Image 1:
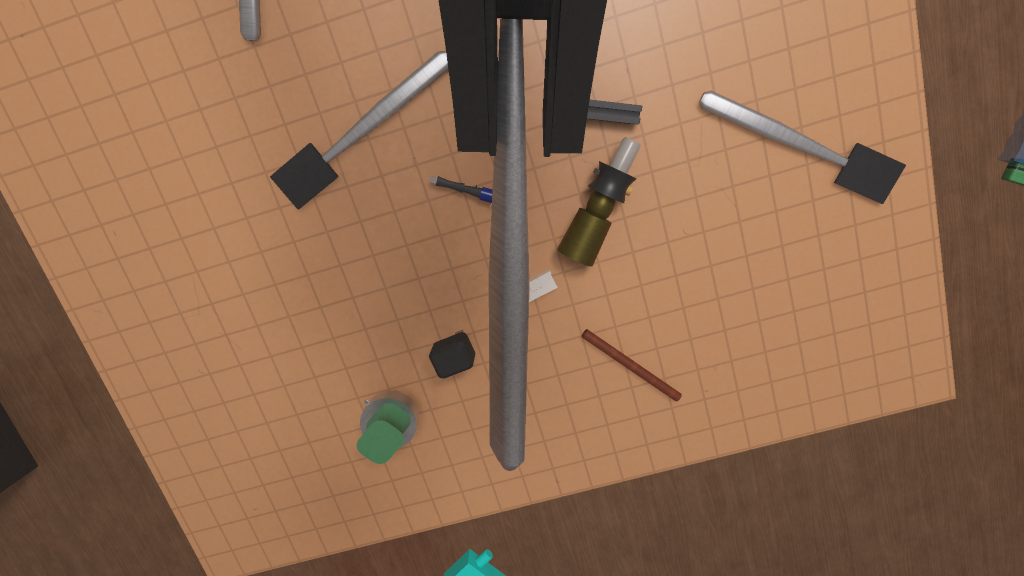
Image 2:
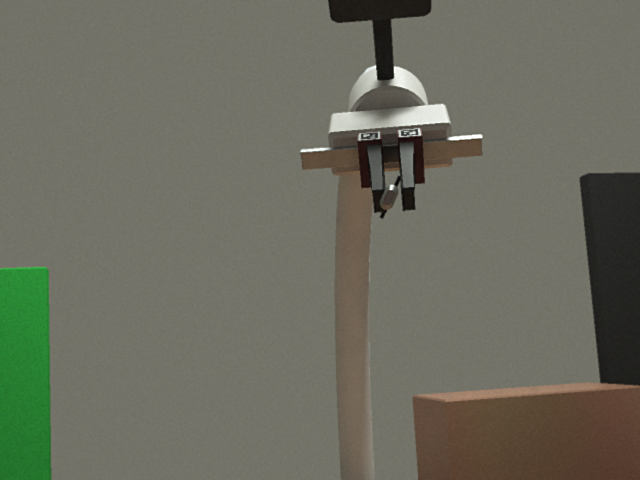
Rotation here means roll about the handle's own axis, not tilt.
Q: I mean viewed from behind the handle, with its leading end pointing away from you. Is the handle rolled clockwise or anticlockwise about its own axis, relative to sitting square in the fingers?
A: anticlockwise

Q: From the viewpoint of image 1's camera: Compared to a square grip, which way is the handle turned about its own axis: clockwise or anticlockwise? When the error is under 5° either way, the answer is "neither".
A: anticlockwise

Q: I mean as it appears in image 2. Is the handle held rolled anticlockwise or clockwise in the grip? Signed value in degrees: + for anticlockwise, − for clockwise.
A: -28.1

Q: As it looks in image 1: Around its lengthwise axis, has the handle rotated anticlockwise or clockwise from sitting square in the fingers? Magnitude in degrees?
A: anticlockwise, 28.1°

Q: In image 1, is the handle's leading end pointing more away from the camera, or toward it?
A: away
